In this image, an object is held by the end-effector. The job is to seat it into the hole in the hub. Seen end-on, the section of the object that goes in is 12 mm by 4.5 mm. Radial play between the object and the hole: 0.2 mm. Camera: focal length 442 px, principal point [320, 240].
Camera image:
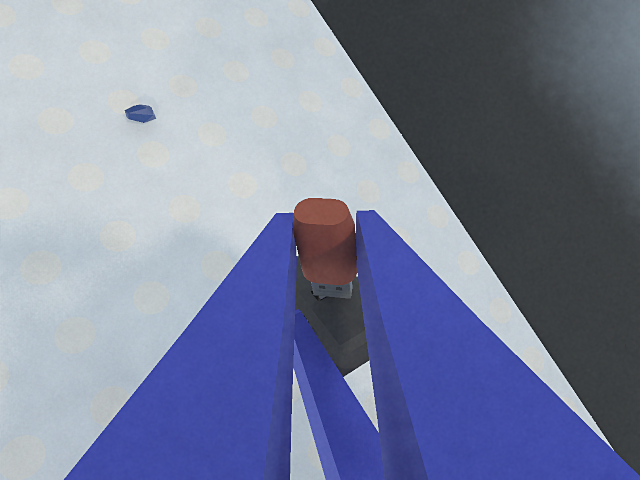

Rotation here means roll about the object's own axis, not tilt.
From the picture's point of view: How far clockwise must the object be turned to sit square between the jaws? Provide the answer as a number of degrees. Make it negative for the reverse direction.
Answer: -11
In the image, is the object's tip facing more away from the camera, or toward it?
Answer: away
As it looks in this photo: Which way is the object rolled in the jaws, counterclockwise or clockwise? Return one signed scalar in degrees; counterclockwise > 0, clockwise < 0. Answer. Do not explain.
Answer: -11
